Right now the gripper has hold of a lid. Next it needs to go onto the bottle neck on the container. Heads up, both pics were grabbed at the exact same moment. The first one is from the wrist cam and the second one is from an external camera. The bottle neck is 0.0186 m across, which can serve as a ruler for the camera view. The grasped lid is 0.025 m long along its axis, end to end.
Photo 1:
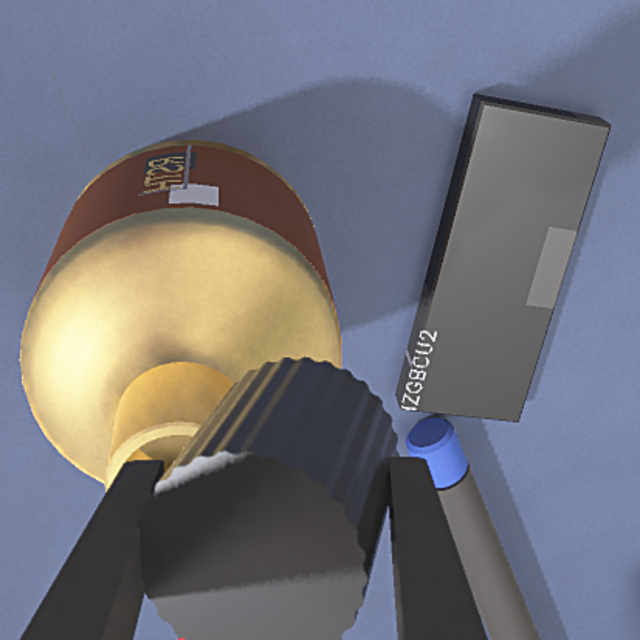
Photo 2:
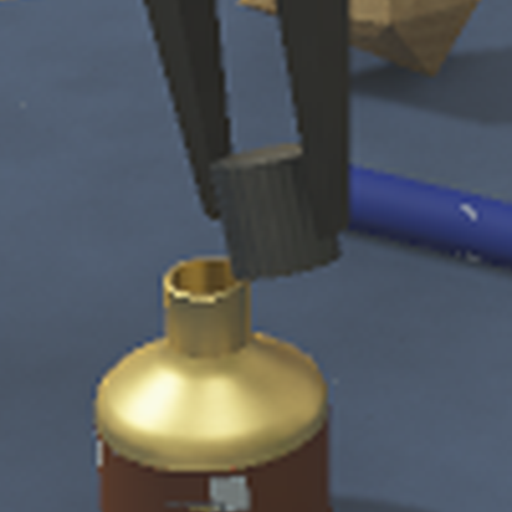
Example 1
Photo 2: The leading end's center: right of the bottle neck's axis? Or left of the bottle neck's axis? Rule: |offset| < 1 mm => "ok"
Right
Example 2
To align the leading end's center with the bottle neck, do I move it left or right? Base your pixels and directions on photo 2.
Left
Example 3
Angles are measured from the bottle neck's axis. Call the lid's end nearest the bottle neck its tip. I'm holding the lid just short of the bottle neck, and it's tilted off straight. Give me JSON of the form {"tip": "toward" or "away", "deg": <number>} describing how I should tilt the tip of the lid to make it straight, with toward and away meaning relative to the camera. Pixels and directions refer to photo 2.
{"tip": "away", "deg": 18.1}
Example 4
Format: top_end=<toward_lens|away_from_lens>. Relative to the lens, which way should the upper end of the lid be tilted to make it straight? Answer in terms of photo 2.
top_end=toward_lens
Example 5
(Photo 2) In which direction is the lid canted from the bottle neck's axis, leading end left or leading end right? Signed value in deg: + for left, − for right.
-8.7
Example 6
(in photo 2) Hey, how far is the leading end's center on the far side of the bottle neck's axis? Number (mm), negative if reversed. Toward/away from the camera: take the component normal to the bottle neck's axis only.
-4.5
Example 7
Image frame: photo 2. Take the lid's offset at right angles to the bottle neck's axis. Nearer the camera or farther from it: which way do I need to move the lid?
Farther from it.
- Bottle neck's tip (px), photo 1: (177, 484)
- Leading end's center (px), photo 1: (305, 447)
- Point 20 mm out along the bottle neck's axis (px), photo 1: (170, 599)
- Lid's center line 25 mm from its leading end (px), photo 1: (248, 562)
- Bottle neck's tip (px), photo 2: (206, 276)
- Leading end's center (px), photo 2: (287, 265)
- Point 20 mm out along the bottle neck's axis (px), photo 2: (203, 196)
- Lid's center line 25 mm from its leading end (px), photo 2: (265, 155)
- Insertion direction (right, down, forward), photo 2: [-0.06, 0.90, 0.42]
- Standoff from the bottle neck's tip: 4.3 mm
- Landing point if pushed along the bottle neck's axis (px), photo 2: (287, 282)
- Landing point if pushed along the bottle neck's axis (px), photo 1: (302, 427)
